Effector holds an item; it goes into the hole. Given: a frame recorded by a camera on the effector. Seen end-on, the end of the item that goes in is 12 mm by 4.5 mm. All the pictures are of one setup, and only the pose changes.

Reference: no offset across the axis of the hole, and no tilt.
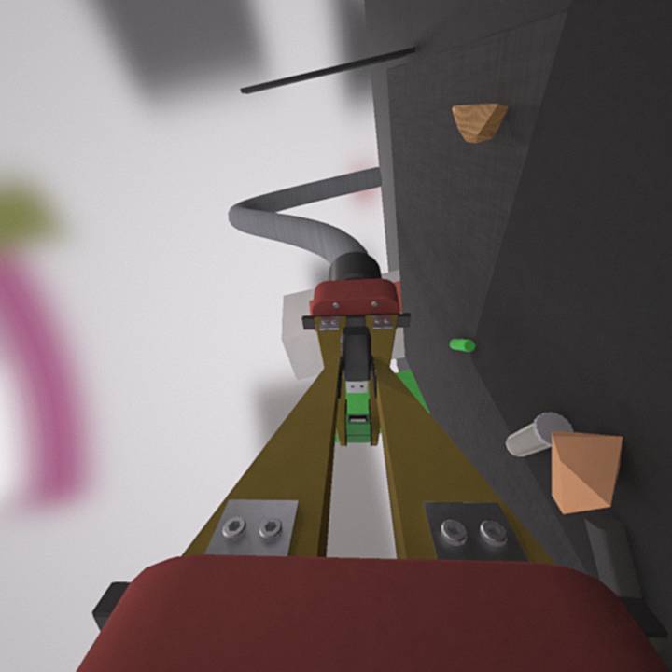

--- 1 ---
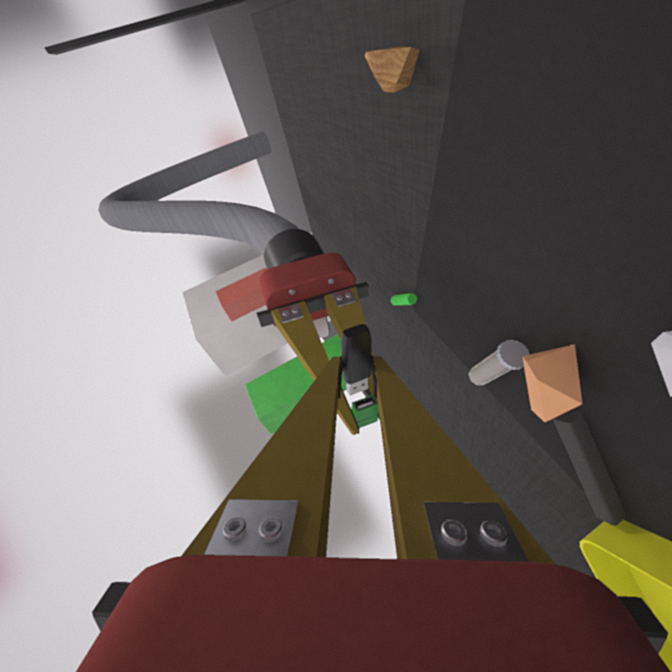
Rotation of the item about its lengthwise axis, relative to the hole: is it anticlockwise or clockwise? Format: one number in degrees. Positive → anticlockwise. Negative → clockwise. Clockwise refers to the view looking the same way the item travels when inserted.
+6

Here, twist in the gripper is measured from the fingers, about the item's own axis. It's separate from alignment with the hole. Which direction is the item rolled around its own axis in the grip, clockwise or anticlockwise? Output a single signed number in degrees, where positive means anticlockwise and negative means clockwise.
+27

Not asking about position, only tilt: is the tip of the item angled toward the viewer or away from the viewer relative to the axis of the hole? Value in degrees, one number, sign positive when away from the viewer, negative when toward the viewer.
-6

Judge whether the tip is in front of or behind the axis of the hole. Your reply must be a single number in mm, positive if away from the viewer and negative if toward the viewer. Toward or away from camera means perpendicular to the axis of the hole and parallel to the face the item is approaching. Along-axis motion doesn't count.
-0.4

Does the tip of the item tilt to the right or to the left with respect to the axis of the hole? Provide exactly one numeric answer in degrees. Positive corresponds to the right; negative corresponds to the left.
0
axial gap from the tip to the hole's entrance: 15.5 mm

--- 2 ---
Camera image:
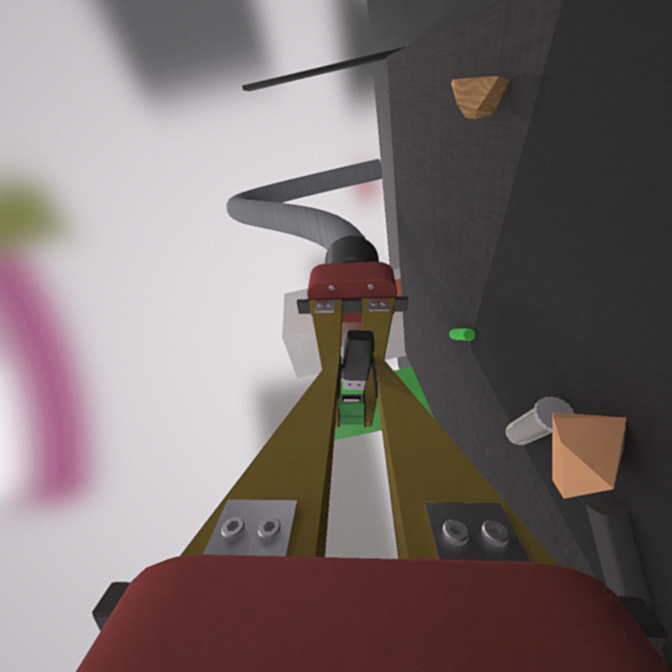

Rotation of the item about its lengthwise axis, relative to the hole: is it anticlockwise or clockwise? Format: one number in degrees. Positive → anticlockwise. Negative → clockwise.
0

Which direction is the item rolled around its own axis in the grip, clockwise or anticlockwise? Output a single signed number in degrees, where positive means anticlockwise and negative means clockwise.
0

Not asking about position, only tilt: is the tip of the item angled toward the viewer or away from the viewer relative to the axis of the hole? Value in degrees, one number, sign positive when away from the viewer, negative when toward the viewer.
+7

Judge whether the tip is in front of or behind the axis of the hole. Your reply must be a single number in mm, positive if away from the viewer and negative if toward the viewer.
-1.8

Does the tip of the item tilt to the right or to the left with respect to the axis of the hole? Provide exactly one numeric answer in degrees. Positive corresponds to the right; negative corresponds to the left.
-5
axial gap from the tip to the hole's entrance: 13.2 mm

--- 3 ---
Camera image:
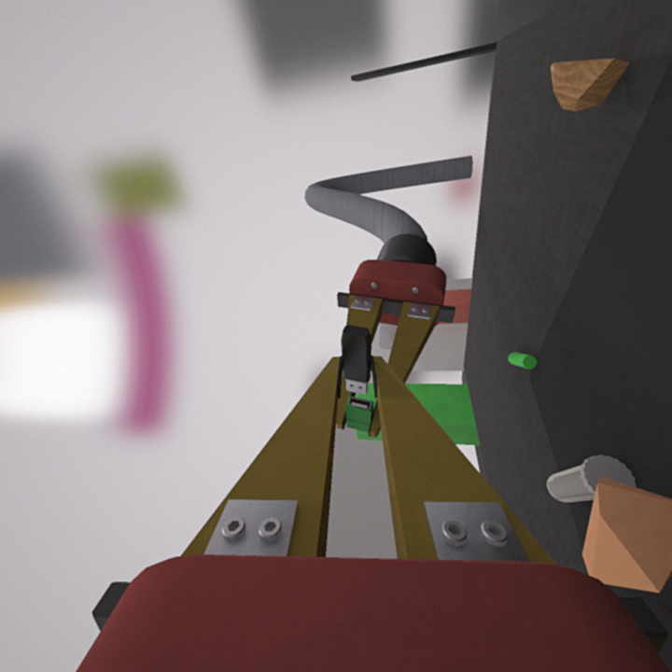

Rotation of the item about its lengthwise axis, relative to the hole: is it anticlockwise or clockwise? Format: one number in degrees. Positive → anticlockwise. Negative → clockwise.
0

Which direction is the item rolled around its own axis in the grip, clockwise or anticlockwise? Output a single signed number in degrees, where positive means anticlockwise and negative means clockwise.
-17

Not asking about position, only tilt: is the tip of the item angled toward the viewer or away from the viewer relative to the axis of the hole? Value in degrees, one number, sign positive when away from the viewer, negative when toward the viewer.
0

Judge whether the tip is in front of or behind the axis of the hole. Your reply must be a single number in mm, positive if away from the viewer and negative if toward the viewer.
+3.9

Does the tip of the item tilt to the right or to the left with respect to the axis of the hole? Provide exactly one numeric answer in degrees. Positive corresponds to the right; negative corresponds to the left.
0
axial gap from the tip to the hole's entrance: 7.4 mm

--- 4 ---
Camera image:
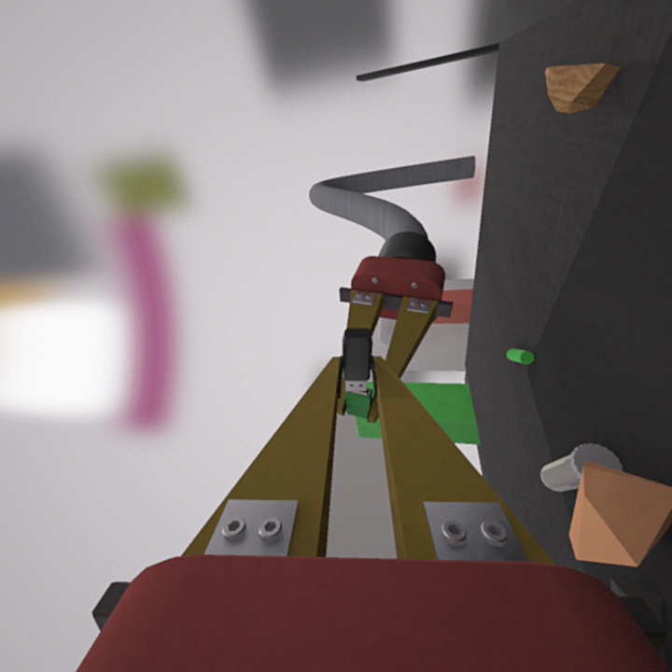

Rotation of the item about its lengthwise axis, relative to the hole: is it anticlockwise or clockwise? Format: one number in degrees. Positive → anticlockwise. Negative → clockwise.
+17

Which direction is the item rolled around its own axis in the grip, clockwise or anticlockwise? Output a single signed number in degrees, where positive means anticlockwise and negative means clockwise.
0

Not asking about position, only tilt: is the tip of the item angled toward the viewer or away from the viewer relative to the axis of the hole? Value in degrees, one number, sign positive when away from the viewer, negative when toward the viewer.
+4

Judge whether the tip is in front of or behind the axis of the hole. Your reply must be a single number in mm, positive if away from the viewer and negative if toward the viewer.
-6.0

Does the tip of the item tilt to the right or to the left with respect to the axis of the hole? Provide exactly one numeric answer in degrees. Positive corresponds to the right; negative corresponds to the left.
-2
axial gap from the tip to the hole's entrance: 9.4 mm

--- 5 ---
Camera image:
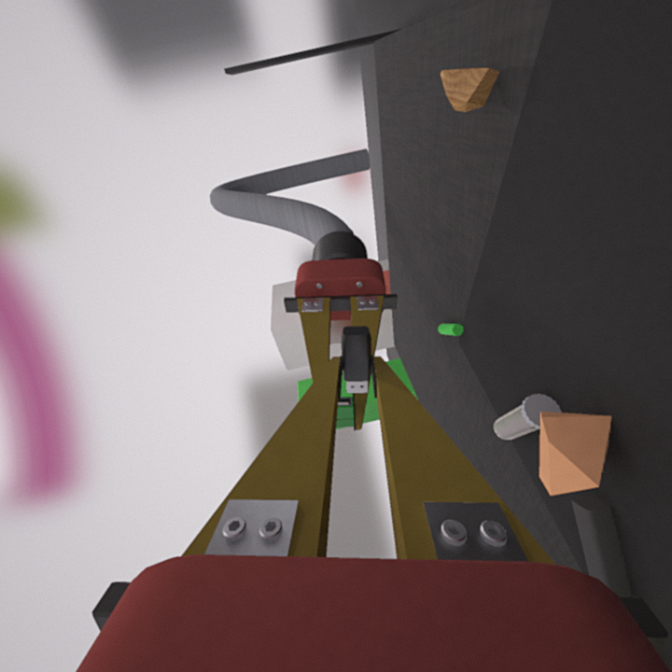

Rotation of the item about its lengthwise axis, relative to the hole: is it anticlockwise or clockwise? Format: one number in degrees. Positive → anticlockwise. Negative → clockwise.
-1

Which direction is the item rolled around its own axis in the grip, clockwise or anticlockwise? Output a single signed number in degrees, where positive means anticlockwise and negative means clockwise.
0

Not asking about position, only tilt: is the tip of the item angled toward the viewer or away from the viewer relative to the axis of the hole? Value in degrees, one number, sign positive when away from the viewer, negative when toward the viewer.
-2

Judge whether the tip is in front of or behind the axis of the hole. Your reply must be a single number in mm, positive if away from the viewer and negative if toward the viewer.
-0.5

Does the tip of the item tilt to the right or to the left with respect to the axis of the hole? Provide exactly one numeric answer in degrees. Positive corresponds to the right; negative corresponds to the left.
+1
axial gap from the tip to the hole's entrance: 11.9 mm
